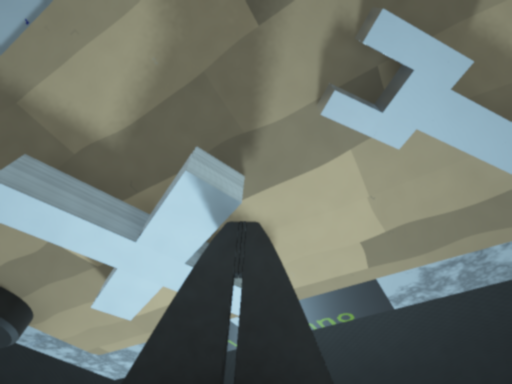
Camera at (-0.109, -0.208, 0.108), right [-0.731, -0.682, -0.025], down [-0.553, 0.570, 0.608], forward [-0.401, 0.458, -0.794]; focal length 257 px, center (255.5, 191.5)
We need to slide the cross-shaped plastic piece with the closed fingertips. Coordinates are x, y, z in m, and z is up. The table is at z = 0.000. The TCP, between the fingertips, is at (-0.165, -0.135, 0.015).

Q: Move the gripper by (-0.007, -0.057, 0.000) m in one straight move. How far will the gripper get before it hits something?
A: All the way
